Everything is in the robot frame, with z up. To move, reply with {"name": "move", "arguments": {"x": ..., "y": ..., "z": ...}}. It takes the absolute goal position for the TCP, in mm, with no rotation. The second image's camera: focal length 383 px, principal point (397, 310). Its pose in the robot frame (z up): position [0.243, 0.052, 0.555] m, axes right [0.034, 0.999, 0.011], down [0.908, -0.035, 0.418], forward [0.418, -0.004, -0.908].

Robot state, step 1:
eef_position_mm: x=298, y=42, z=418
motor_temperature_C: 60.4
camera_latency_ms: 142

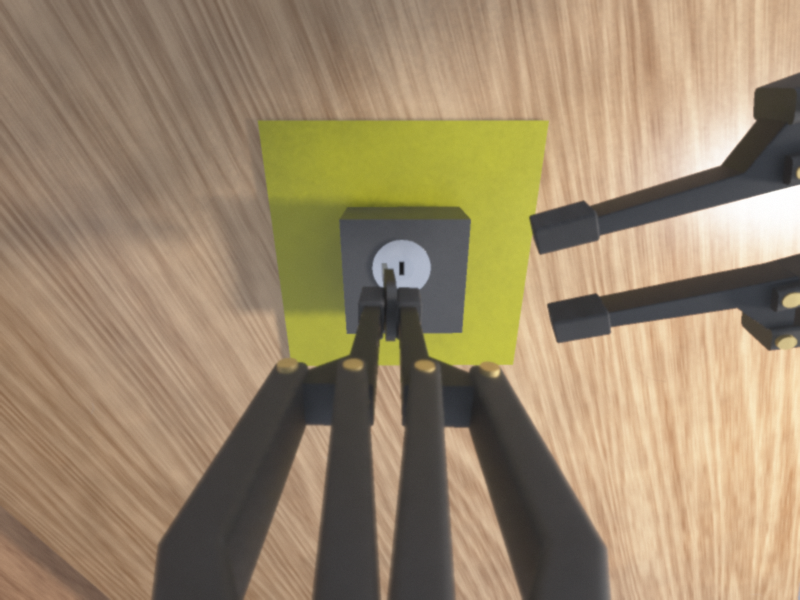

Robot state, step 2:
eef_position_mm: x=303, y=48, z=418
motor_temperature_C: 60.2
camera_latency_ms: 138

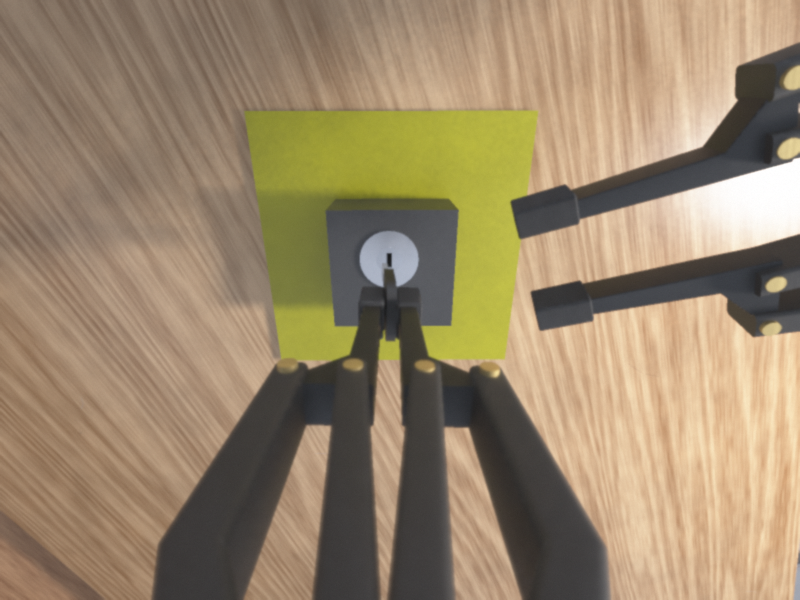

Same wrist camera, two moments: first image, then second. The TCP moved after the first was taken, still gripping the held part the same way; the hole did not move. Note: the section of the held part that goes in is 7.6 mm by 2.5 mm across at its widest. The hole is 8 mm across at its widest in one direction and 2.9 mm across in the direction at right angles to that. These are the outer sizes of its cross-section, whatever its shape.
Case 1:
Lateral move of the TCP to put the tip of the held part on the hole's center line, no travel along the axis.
{"name": "move", "arguments": {"x": 304, "y": 50, "z": 418}}
